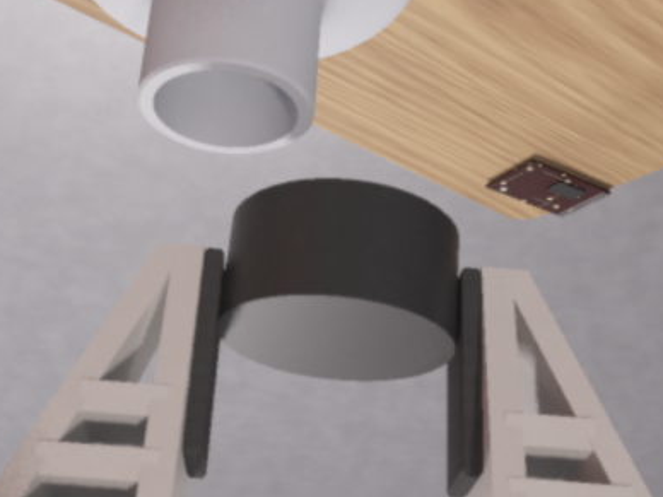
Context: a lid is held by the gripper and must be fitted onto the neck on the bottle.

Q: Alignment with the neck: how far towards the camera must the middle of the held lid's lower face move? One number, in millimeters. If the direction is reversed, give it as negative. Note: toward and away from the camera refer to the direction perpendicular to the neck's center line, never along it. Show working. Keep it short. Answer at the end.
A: Leading end at (345, 231), neck at (225, 111)
Gap along the axis ≈ 7.7 mm
Pushed straight on, it lands at (348, 161)
Its miss has a component of 40.6 px away from the camera
Scale that way ≈ 5.26 px/mm
Offset = 40.6 / 5.26 = 7.7 mm
Answer: 7.7
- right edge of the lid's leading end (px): (457, 244)
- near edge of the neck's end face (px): (224, 60)
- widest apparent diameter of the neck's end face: 178 px
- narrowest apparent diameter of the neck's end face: 94 px
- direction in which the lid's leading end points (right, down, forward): [0.11, -0.89, 0.44]
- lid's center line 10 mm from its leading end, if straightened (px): (340, 328)
